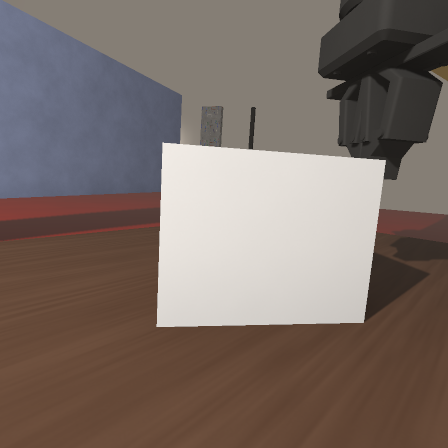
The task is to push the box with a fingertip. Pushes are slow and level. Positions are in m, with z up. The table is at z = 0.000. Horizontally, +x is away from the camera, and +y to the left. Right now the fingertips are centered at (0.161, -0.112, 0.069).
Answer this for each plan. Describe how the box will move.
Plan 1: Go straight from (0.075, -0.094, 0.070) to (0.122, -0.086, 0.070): It slides, and turns counterclockwise by about 15° (seen from above).
